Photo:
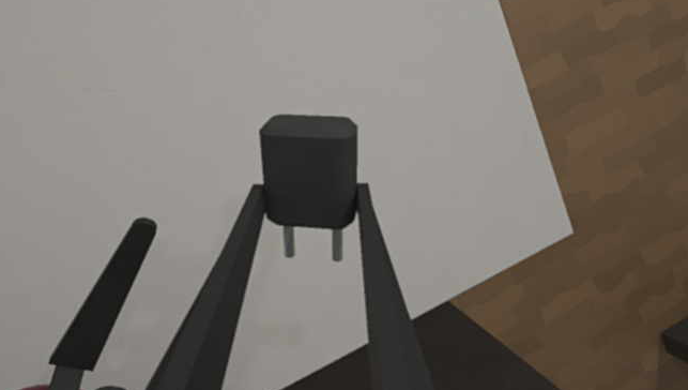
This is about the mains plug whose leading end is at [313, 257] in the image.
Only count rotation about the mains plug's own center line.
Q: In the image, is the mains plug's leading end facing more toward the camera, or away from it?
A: Away

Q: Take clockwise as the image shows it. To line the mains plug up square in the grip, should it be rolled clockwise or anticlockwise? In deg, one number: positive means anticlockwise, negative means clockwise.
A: 9.2
